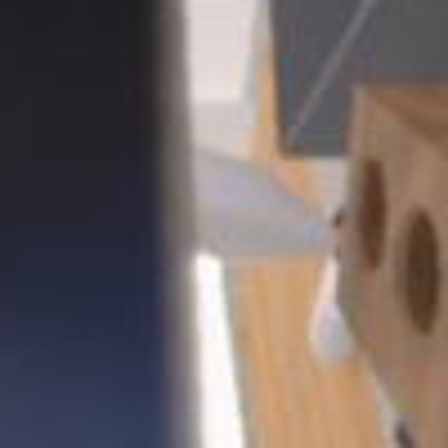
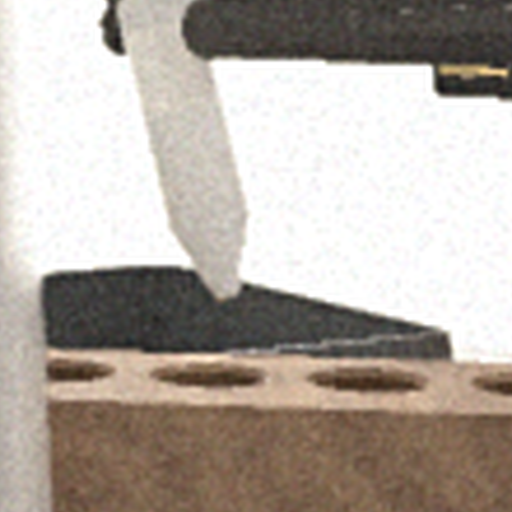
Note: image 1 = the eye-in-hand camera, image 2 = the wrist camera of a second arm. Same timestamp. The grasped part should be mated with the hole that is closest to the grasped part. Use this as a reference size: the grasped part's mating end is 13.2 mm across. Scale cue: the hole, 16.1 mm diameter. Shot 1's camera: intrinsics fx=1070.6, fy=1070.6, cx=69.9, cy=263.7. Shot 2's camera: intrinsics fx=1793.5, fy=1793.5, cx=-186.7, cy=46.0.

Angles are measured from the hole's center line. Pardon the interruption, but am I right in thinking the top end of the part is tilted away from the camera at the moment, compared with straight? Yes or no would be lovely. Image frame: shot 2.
Yes

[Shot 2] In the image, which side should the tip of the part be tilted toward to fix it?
Left

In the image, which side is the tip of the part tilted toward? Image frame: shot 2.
Right

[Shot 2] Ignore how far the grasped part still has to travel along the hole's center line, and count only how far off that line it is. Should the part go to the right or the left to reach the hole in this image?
The left

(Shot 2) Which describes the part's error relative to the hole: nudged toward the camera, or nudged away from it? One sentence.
It's nudged away from the camera.

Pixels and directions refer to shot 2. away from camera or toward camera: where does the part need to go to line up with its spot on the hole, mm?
toward camera, 4.8 mm

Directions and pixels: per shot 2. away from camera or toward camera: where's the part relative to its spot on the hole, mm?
away from camera, 4.8 mm
